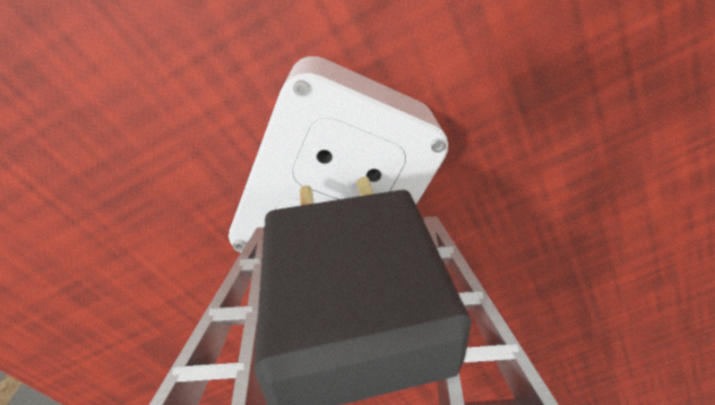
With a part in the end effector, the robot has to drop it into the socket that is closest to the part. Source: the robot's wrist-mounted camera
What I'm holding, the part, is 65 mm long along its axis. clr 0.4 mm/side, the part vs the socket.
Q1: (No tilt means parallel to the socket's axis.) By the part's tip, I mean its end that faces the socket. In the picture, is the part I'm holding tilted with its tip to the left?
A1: Yes
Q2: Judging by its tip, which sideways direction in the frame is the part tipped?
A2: Left
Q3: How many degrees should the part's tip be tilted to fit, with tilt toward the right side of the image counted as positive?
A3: 7.7°
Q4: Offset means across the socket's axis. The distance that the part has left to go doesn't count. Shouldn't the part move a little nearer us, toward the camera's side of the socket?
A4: Yes
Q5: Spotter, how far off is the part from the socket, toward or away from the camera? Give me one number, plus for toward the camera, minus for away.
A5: -2.2 mm
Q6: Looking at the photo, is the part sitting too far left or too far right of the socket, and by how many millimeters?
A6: Too far left, 5.1 mm
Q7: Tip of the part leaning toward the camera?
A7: Yes
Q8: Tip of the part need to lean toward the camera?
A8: No
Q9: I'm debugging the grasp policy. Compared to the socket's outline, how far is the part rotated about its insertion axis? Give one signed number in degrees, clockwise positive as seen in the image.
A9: -28.0°
